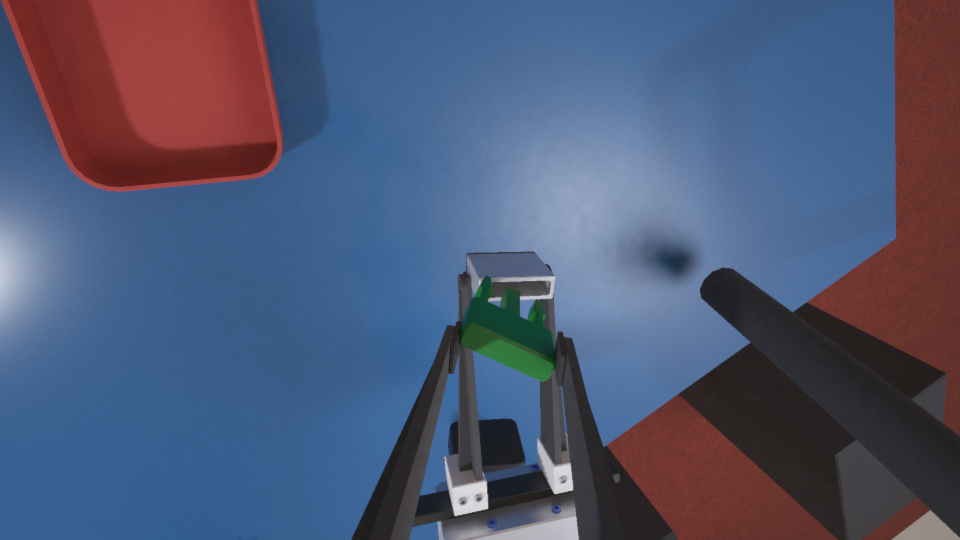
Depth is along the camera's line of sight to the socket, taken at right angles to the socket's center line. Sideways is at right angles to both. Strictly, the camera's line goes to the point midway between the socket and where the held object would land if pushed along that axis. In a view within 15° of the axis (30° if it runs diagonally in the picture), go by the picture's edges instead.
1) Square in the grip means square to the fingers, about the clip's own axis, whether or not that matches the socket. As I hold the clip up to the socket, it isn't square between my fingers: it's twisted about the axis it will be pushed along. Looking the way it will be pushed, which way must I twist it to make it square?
Counterclockwise
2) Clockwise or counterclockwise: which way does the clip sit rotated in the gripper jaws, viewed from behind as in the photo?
Clockwise
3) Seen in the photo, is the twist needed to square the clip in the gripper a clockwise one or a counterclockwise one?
It's a counterclockwise twist.
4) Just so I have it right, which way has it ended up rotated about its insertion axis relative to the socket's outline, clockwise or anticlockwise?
Clockwise
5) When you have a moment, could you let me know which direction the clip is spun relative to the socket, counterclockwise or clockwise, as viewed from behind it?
Clockwise
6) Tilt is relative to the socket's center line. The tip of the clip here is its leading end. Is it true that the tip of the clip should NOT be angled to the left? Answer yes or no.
no
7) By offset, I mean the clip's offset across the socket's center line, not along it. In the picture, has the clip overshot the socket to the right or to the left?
It has overshot to the left.
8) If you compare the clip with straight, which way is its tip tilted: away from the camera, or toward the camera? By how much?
Away from the camera, 12 degrees
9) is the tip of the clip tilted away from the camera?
yes
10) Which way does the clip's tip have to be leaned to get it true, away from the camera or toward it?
Toward
